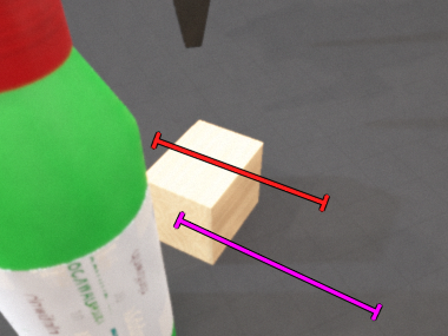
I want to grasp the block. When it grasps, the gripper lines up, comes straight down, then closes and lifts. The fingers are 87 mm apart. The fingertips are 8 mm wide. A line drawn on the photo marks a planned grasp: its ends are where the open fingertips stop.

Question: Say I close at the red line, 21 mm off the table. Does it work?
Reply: Yes
